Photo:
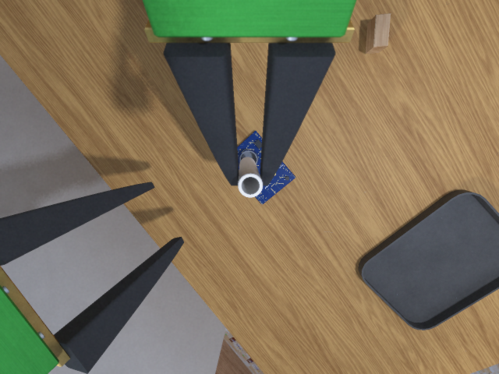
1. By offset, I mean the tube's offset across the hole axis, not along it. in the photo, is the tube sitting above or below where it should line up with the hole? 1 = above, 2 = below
2

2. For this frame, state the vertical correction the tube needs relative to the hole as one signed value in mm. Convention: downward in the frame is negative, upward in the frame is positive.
+4 mm

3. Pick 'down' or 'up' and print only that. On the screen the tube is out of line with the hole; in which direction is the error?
down

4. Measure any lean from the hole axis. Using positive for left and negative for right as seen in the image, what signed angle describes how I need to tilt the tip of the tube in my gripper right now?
-7°

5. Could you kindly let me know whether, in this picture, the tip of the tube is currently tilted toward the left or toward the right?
The tip is tilted toward the left.

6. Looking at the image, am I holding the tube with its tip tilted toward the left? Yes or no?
Yes
